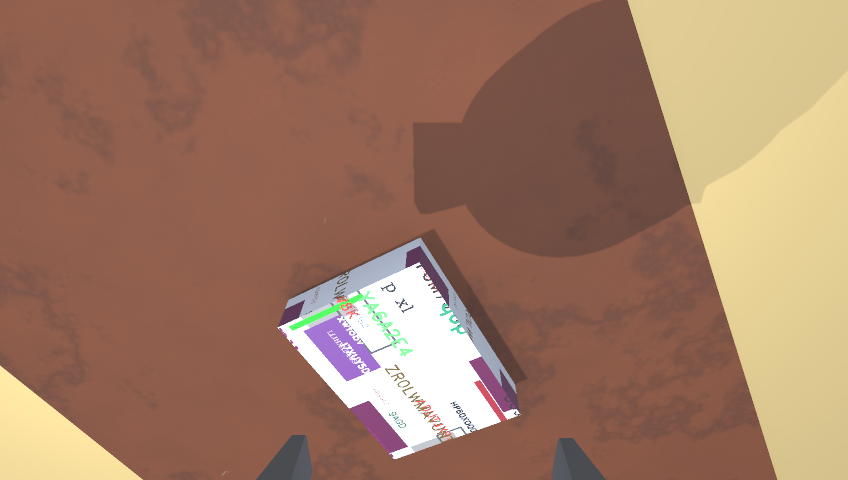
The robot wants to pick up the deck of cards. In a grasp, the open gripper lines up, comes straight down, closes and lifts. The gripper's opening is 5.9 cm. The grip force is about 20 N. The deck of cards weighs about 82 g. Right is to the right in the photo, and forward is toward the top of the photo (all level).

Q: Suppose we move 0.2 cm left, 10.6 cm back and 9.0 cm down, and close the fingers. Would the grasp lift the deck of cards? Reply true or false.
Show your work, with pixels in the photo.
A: Open fingertips: (366, 438) and (487, 439)
Their height above the table: 0.5 cm
Way in: clear.
The fingers overlap it by 1.3 cm from their tips.
They meet a corner or a slope.
That's too steep for friction to hold.
Answer: false
